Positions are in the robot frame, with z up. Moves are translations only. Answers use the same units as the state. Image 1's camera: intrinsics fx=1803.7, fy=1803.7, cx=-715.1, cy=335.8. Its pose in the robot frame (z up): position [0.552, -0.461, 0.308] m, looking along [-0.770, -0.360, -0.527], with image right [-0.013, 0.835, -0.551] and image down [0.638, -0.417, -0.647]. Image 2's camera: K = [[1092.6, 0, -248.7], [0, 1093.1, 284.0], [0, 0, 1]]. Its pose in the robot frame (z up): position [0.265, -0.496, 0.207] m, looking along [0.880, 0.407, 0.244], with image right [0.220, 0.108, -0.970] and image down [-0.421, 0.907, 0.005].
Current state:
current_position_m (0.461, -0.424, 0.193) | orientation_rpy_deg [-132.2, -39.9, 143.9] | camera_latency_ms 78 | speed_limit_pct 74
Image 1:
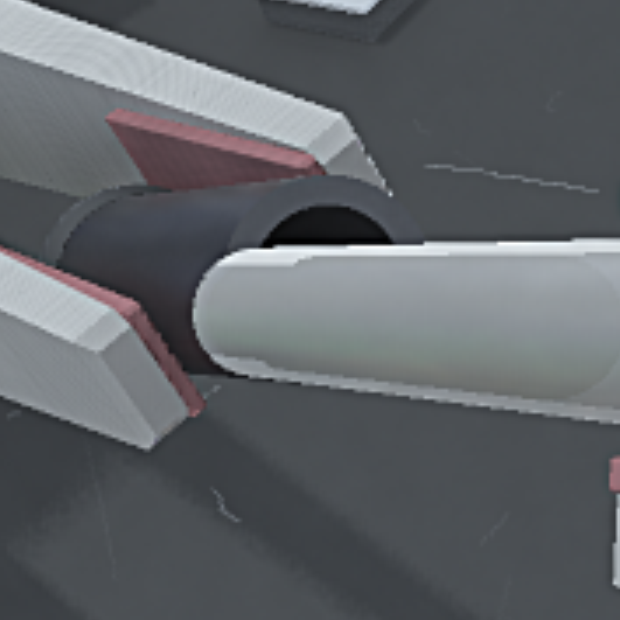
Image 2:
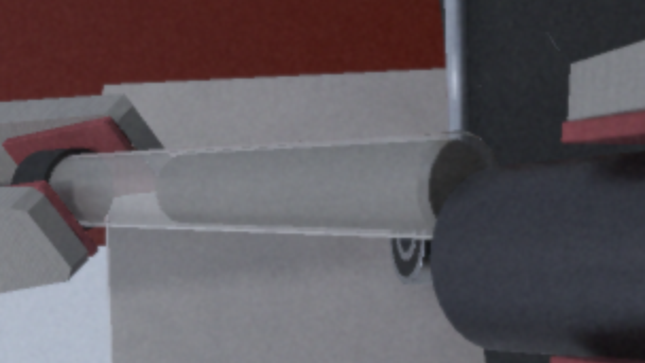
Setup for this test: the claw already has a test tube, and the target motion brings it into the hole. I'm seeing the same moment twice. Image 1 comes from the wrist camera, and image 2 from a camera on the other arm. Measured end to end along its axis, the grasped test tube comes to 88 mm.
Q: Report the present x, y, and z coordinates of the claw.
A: (0.461, -0.424, 0.193)
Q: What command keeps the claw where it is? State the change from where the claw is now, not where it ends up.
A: (0.000, 0.000, 0.000)
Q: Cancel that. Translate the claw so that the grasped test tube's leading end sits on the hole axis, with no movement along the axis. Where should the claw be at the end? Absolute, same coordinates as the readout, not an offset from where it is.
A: (0.459, -0.415, 0.190)
